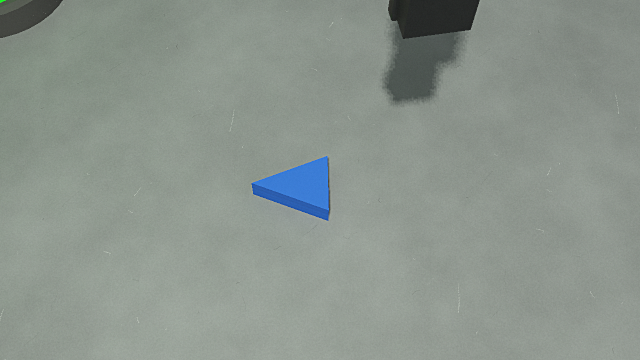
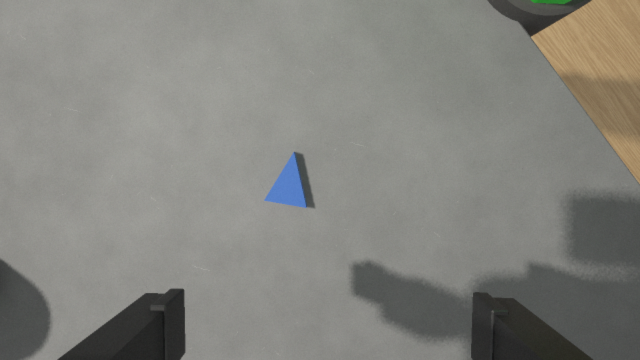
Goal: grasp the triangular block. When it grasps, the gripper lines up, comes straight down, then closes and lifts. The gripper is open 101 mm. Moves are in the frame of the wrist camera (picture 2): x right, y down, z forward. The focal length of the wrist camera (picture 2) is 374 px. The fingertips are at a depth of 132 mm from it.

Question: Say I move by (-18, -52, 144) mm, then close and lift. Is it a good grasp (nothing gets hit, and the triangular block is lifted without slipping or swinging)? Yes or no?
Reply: Yes

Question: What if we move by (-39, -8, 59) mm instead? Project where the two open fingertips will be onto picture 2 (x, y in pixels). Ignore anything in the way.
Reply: (150, 262) and (347, 265)

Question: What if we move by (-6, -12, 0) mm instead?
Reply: (168, 287) and (454, 291)

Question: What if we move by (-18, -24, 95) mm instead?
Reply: (211, 222) and (377, 224)

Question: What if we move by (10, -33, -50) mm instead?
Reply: (150, 259) and (614, 264)

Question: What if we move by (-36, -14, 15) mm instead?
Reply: (107, 271) and (362, 274)

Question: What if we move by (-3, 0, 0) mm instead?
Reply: (176, 320) and (461, 325)

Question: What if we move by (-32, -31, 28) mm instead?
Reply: (134, 223) and (368, 225)

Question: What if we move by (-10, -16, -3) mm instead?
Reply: (154, 276) and (445, 279)
